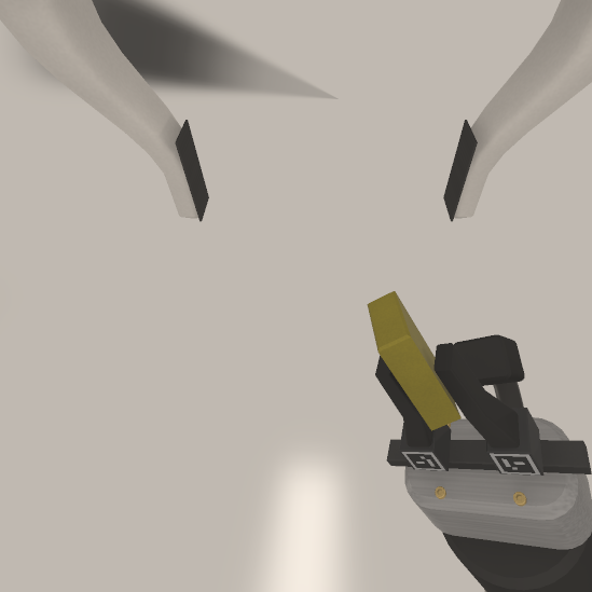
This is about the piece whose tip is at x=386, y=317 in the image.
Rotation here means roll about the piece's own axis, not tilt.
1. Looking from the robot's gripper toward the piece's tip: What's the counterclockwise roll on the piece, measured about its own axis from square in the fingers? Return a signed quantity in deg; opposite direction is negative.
-23
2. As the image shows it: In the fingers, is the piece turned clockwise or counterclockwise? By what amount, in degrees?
23° counterclockwise
